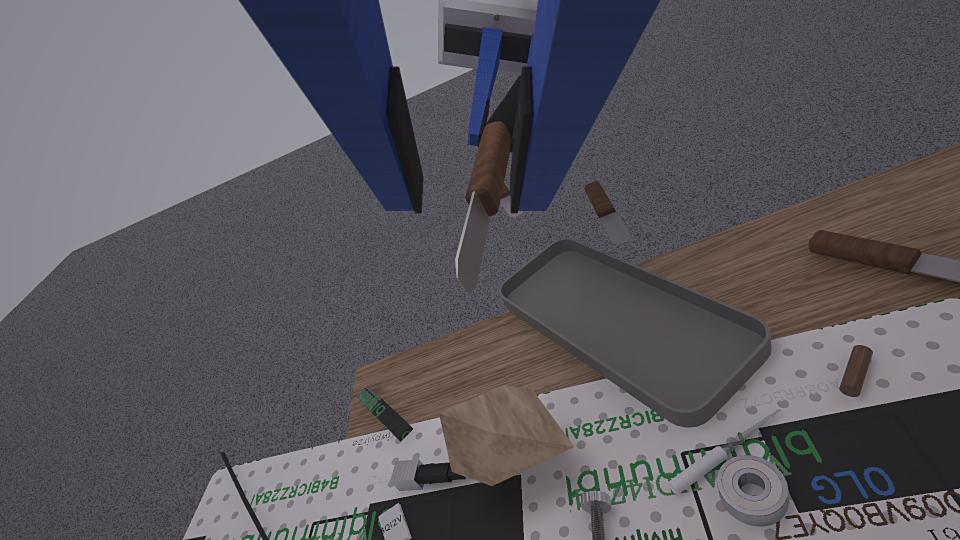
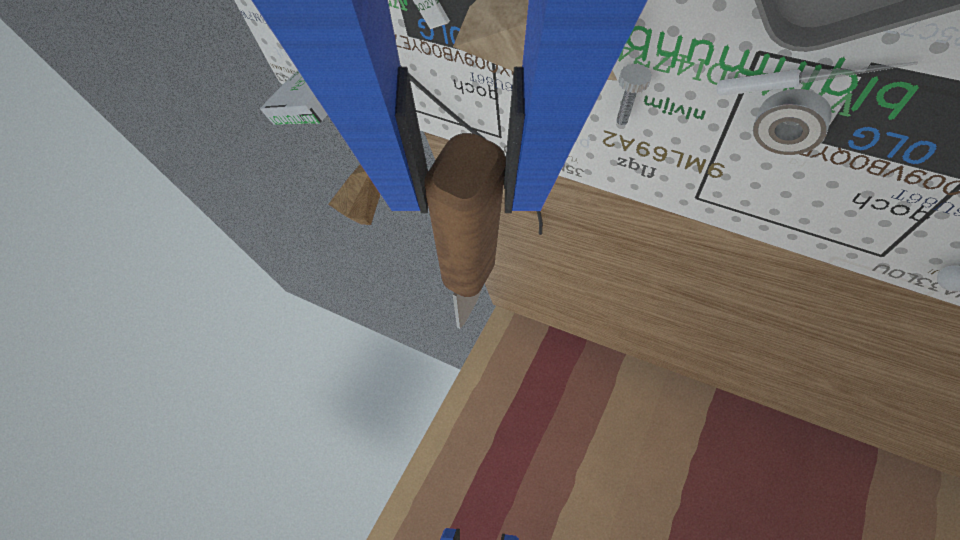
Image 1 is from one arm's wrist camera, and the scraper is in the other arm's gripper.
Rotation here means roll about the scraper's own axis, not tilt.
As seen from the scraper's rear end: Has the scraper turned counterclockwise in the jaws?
no
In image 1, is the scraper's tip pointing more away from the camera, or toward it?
toward
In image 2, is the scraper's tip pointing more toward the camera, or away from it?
away
